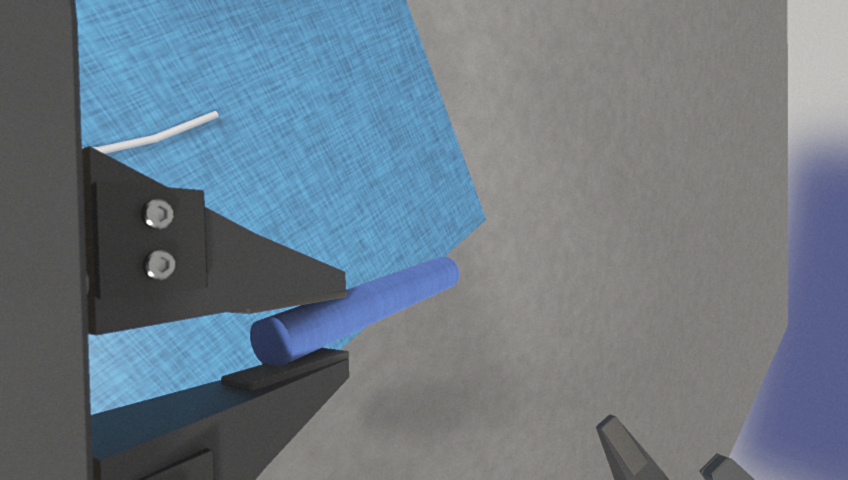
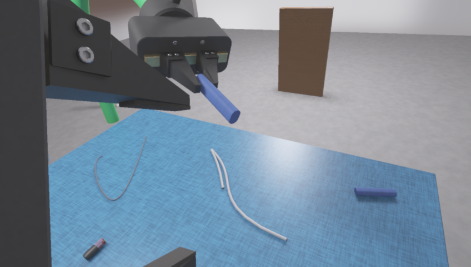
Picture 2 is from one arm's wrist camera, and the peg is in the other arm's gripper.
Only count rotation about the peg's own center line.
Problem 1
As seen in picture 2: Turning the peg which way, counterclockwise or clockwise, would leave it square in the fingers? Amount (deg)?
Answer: 13° counterclockwise
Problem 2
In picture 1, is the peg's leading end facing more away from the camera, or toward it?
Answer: Away
